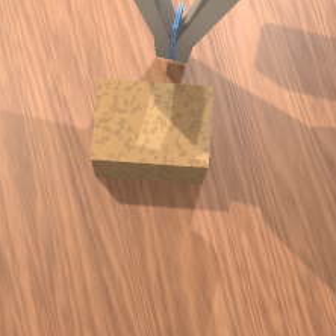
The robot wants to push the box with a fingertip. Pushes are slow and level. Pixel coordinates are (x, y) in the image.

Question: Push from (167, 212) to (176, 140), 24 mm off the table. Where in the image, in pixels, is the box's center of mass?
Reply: (152, 133)

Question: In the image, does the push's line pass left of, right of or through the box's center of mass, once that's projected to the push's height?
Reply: Right of it

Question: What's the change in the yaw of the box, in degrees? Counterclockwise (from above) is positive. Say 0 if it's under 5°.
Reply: 15
